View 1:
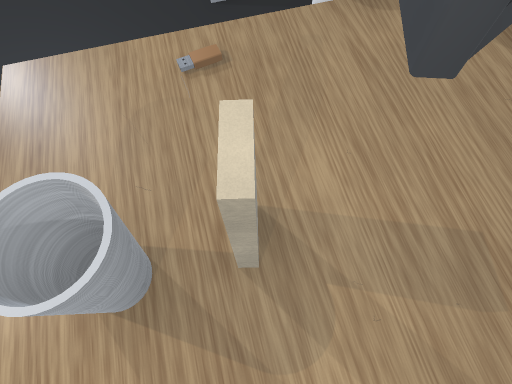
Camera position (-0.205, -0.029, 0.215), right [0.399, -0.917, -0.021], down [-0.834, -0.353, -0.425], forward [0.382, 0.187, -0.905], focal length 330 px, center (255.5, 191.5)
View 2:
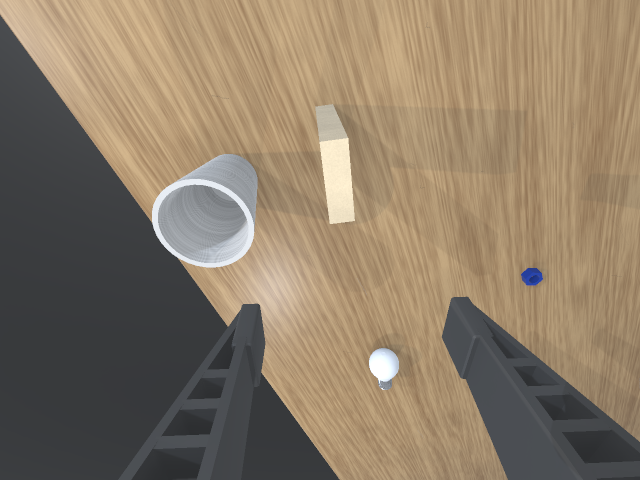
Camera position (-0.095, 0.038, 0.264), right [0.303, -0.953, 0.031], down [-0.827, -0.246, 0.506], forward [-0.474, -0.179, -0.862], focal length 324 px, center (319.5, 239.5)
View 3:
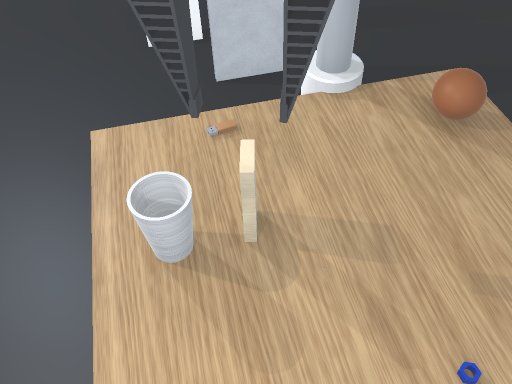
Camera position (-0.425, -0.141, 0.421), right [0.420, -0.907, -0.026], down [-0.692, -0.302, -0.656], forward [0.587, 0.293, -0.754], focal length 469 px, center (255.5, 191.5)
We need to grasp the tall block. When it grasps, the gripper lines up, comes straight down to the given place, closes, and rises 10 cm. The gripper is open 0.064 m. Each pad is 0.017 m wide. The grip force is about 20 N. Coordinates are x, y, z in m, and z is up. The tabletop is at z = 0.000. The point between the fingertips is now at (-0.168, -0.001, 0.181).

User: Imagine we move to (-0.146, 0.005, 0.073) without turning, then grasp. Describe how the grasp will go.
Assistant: It's held firmly, and lifts cleanly.

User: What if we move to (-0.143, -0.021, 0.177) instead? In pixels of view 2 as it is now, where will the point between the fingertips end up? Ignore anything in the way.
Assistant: (434, 271)

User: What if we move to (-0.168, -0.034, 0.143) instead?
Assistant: (411, 277)
